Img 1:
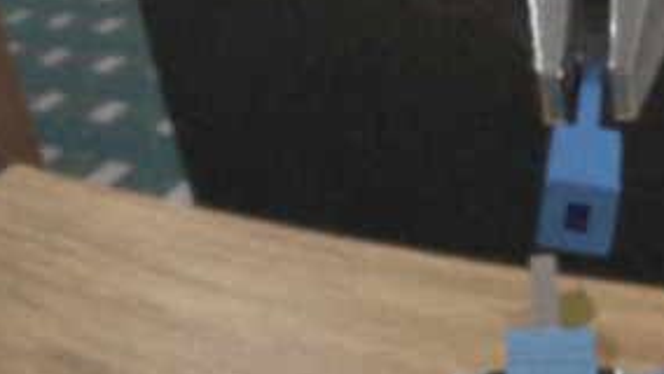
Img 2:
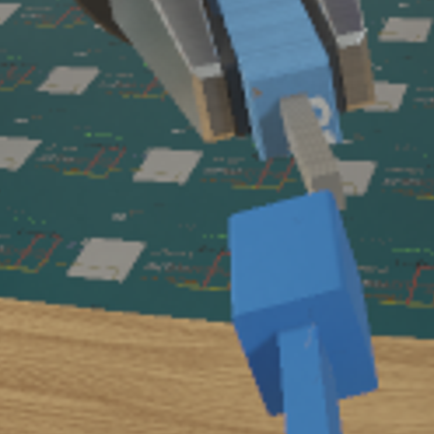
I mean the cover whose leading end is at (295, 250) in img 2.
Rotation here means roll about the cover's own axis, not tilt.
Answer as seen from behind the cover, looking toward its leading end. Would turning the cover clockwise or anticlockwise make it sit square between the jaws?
clockwise
